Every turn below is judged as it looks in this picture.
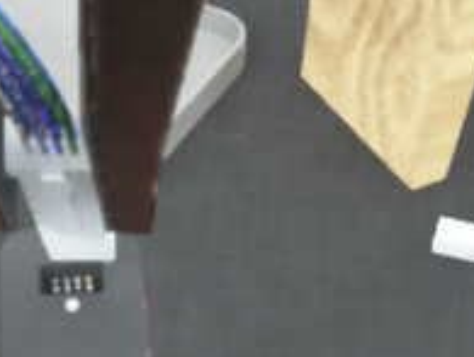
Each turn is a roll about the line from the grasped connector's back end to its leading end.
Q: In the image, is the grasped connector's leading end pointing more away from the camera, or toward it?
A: away
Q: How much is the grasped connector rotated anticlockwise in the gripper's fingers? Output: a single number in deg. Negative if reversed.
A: 0
